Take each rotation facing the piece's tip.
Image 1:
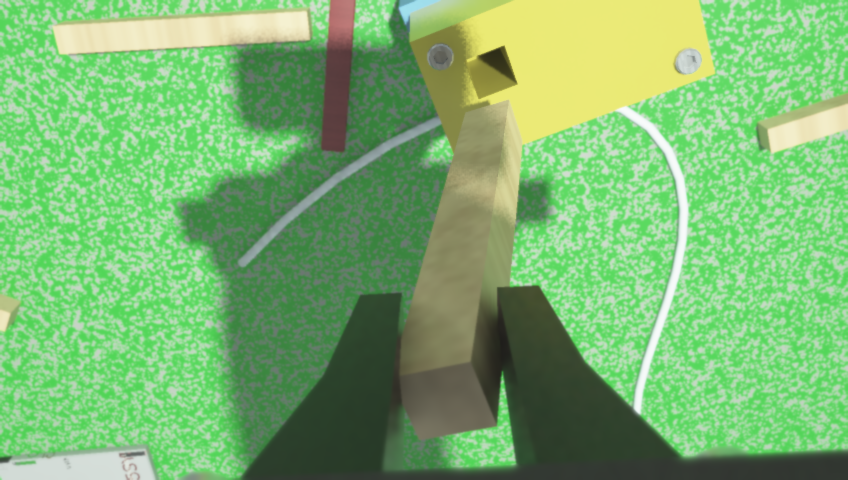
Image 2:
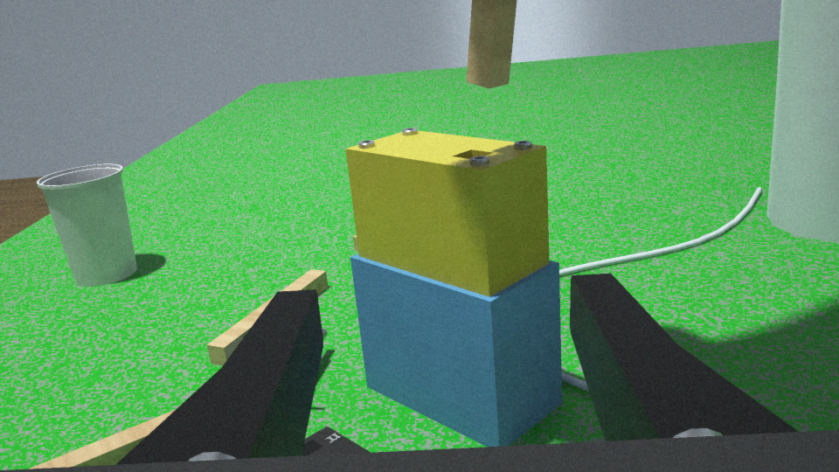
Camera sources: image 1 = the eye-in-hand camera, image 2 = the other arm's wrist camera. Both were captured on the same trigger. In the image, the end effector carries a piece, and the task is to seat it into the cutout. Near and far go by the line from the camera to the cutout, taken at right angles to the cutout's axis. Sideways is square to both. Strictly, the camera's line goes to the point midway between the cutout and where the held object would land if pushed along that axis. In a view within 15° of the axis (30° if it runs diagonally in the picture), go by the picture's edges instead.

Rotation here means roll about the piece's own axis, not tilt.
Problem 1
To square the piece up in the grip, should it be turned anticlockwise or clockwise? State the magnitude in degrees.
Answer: 17° anticlockwise
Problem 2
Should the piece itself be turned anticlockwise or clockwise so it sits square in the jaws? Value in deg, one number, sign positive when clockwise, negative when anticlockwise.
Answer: -17
